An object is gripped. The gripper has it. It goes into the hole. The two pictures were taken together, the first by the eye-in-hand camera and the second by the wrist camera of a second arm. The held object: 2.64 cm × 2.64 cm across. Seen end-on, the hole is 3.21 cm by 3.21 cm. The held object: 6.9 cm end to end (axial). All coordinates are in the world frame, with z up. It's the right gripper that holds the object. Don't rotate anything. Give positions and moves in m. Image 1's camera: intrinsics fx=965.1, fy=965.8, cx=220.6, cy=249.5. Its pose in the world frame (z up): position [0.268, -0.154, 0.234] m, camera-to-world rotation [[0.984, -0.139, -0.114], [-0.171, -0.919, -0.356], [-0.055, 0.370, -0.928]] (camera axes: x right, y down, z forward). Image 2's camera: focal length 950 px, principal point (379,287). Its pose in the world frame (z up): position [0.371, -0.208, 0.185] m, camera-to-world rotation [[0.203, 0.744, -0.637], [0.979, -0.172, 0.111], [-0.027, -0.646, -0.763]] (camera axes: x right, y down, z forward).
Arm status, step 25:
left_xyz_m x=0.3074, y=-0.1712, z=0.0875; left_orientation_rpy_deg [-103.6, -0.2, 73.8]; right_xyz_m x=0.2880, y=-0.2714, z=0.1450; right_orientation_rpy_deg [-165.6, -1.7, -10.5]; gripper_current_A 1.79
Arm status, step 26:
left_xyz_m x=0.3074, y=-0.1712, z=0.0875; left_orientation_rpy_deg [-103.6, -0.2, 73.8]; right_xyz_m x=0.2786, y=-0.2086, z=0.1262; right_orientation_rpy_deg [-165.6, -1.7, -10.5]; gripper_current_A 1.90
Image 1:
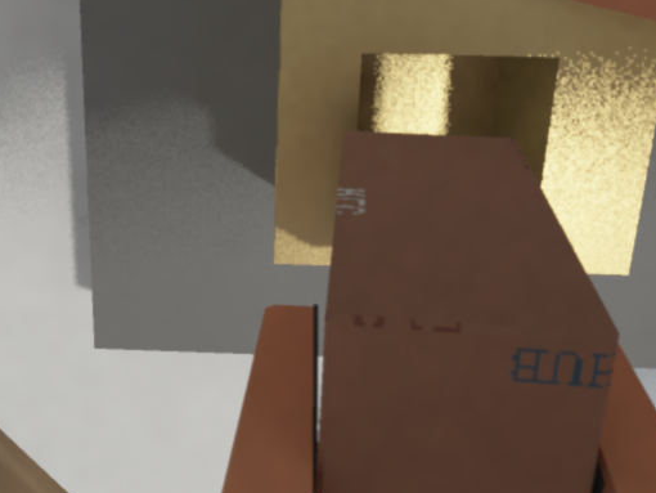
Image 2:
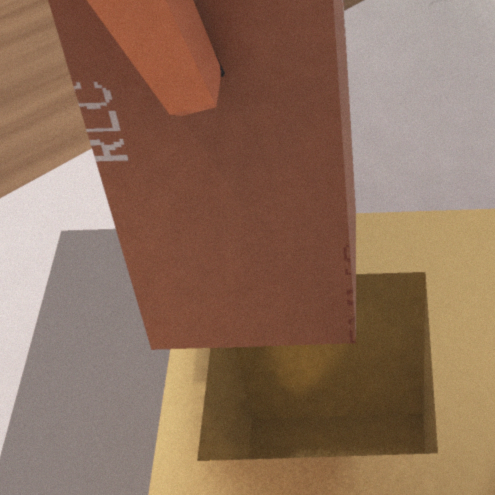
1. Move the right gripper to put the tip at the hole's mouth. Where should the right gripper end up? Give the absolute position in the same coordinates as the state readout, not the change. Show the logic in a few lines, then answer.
Now at x=0.2786, y=-0.2086, z=0.1262
Move by x=0.0072, y=0.0062, z=-0.0112
x: 0.2786 + 0.0072 = 0.2858
y: -0.2086 + 0.0062 = -0.2024
z: 0.1262 - 0.0112 = 0.1150
=> x=0.2858, y=-0.2024, z=0.1150

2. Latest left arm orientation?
[-103.6, -0.2, 73.8]

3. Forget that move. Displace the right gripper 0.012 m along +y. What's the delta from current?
x=0.0000, y=0.0120, z=0.0000
